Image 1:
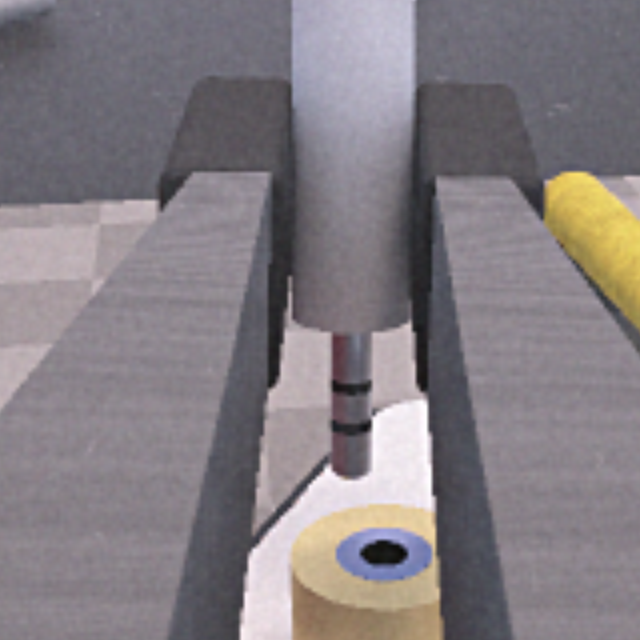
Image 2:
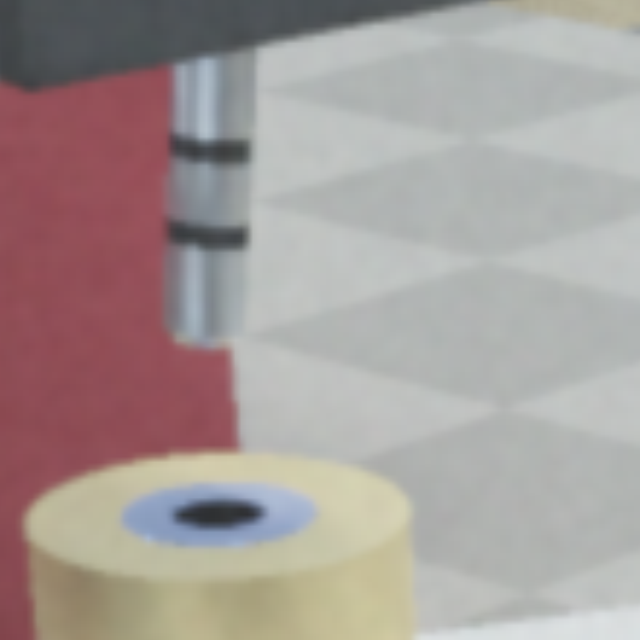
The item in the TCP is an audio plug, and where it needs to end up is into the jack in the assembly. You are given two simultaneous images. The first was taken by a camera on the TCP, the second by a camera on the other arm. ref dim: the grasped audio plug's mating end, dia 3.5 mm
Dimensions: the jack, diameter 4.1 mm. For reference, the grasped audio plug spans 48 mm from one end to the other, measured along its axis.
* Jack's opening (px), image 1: (384,553)
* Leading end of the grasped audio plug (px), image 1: (351,474)
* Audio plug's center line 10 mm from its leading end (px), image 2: (212,100)
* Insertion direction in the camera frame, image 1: [0.01, 0.96, 0.29]
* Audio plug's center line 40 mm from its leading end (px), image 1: (353,6)
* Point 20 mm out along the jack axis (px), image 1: (382,339)
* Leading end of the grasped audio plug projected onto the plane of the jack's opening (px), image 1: (352,542)
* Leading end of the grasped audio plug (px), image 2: (203,340)
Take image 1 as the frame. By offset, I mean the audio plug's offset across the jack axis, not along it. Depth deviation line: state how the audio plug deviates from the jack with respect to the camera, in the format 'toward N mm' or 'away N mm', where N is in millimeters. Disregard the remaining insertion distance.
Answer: away 1.9 mm
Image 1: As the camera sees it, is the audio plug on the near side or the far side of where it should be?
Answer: the far side
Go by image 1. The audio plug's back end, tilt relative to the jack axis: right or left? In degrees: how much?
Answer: Right, 1°
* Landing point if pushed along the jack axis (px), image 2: (214,489)
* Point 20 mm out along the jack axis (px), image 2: (181,35)
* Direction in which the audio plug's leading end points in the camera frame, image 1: [0.00, 0.99, 0.16]
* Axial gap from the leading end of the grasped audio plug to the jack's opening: 6.5 mm
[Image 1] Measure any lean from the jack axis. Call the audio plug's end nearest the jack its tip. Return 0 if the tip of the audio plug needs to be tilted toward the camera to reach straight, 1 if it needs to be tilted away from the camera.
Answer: 1
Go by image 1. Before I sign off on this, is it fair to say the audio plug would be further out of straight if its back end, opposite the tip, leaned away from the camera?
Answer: Yes
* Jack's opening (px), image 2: (219,514)
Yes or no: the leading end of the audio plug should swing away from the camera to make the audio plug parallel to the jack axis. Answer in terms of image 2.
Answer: Yes
